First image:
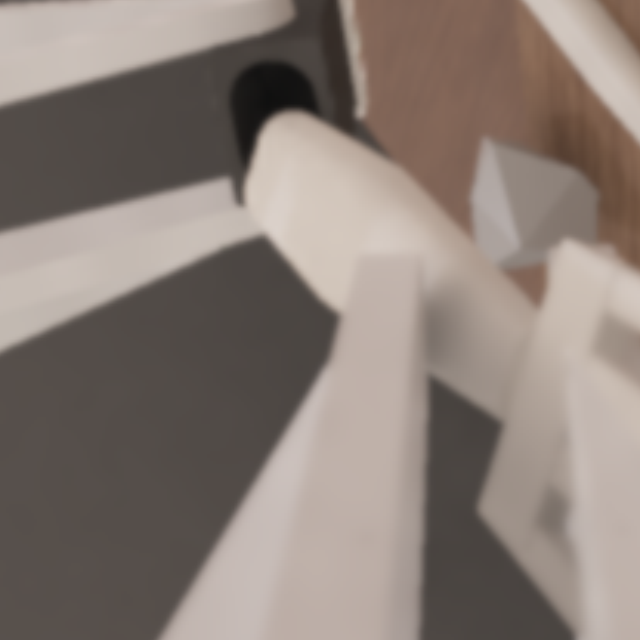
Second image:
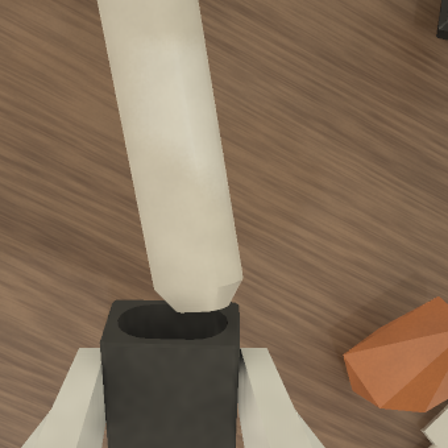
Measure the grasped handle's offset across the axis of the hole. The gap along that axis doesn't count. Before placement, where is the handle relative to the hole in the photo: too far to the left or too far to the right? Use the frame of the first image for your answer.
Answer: It's too far to the right.
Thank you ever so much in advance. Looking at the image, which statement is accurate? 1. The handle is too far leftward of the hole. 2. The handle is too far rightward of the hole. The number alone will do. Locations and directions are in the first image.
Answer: 2
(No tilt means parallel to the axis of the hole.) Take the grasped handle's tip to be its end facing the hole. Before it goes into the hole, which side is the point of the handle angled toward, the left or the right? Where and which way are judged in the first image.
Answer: It's angled toward the left.
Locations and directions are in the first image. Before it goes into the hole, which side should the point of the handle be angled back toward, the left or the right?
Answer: It should be angled back toward the right.
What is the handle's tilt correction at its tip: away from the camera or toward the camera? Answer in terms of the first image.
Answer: The tip needs 16° toward the camera.
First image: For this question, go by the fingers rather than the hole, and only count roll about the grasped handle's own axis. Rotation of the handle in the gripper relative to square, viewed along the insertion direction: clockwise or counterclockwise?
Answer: Clockwise
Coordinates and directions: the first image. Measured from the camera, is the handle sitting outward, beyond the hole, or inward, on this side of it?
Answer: Outward
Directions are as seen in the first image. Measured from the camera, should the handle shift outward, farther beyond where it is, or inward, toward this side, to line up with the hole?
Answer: Inward
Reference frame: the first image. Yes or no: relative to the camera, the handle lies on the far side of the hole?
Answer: Yes
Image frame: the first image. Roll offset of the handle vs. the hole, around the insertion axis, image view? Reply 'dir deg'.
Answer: cw 27
